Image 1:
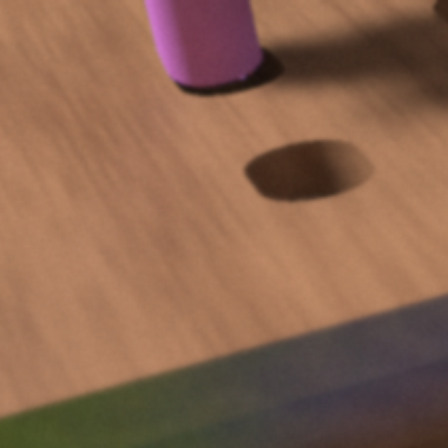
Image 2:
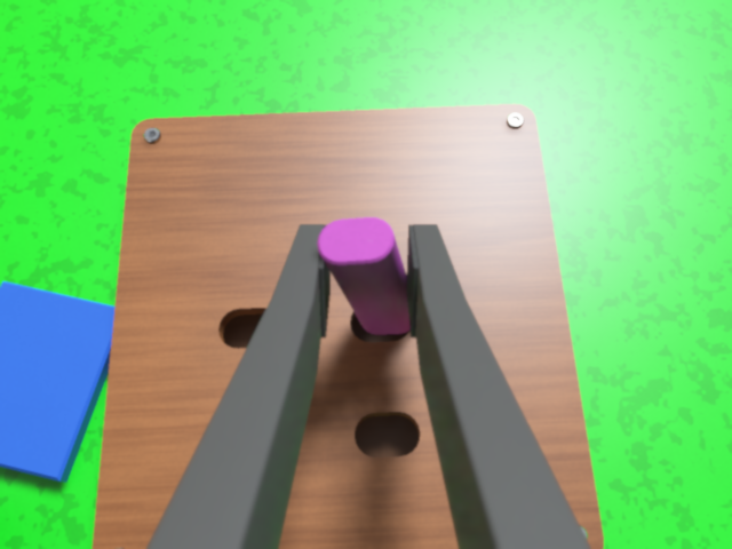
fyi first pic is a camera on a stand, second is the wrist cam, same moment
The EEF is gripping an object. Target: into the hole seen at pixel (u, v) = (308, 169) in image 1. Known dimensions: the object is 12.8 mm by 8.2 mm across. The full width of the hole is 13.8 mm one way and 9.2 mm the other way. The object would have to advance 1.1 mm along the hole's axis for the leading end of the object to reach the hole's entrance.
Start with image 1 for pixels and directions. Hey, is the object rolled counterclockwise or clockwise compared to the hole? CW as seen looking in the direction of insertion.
Clockwise

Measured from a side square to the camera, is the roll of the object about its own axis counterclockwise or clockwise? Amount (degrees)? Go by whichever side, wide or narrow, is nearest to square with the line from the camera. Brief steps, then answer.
Across its tip, its midline runs from [168, 64] to [251, 44]
Square to the camera, that would run from [167, 62] to [252, 46]
So it's rolled about 6° counterclockwise
=> Counterclockwise, 6 degrees

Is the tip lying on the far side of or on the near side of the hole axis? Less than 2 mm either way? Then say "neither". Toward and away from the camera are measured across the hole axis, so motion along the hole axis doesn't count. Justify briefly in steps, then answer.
Image 1: tip at [210, 54], hole at [308, 169]
Image 2: tip at [389, 316], hole at [249, 327]
Let g be the gap along the axis, d the offset away from image 1's camera, and s the offset to the right in image 1
s ≈ -5.7 mm
In image 1 it looks 11.4 mm out along the axis: 0.94 g + 0.34 d = 11.4
In image 2 it looks 27.0 mm across the axis (right is positive): 0.77 d - 0.63 s = 27.0
Solving: g = 1.1 mm, d = 30.4 mm
=> Far side

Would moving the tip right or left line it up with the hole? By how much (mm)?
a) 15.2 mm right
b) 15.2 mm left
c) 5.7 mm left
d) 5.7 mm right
d

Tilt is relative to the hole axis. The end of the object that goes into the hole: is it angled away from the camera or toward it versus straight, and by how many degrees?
Away from the camera, 10°

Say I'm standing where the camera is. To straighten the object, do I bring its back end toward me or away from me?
Away
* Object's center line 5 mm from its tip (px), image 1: [198, 3]
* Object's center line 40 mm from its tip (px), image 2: [355, 241]
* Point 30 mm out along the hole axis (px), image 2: [221, 280]
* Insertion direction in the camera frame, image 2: [0.00, 0.35, 0.94]
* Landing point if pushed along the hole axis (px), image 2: [388, 318]
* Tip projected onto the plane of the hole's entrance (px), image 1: [213, 66]

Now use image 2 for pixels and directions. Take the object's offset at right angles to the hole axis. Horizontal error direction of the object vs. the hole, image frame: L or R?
R

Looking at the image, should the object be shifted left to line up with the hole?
Yes

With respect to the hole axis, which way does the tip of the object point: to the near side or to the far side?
Near side

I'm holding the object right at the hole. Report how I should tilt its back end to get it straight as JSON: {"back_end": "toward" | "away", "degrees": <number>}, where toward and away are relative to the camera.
{"back_end": "toward", "degrees": 3}
